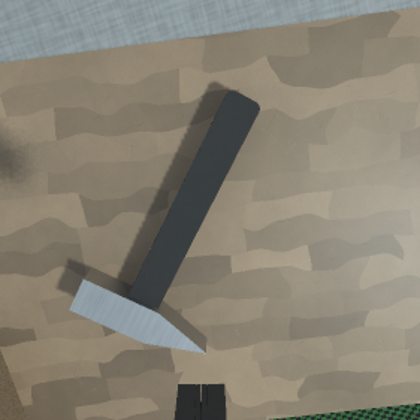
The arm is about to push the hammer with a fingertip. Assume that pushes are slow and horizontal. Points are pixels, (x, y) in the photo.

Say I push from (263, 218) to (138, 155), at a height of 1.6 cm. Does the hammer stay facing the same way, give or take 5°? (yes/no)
no
